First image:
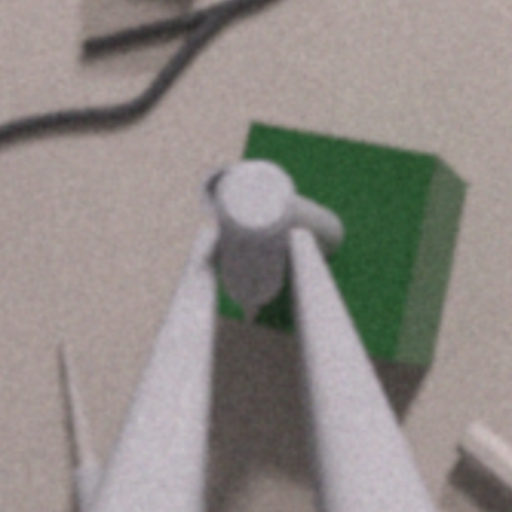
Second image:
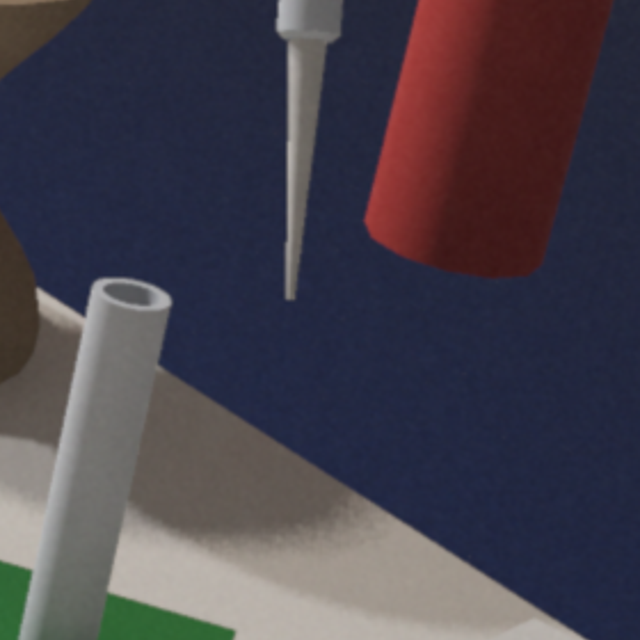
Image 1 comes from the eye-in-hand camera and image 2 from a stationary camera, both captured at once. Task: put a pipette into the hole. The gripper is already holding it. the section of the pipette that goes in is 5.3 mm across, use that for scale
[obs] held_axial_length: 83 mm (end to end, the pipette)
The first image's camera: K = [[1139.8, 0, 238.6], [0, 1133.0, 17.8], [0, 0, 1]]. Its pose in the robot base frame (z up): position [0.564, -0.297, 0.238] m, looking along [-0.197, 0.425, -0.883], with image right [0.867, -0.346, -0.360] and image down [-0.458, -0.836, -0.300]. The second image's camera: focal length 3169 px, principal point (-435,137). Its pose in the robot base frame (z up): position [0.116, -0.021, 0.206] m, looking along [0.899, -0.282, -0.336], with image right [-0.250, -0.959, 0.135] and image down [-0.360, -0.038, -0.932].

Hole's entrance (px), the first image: (225,193)
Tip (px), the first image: (249,319)
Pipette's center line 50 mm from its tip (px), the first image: (252,259)
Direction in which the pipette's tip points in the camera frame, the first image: [0.00, 0.41, 0.91]
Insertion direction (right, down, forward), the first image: [0.36, 0.30, 0.88]
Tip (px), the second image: (290,299)
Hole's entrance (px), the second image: (131,294)
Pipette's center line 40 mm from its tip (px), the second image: (308,28)
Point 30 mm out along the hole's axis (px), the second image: (172,102)
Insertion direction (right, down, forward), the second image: [-0.14, 0.93, 0.34]
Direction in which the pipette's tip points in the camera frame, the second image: [-0.08, 1.00, -0.03]
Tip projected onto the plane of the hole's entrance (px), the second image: (288,307)
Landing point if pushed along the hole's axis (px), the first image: (252,320)
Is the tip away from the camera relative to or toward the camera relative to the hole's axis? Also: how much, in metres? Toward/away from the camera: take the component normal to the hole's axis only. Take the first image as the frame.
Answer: Toward, 0.013 m
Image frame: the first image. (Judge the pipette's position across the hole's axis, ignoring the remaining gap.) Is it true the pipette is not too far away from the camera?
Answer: Yes
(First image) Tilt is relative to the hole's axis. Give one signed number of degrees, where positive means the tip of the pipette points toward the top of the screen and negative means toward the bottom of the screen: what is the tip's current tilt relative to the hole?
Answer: -11.9
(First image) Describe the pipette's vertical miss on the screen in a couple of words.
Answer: Too far down
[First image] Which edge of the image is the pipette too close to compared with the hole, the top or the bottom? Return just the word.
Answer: bottom
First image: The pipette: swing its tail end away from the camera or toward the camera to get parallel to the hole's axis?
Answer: Away
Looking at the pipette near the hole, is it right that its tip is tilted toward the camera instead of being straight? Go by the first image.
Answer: No
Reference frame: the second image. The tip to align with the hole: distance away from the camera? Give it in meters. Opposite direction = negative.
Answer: -0.009
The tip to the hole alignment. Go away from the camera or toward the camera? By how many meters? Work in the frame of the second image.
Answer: Toward, 0.009 m
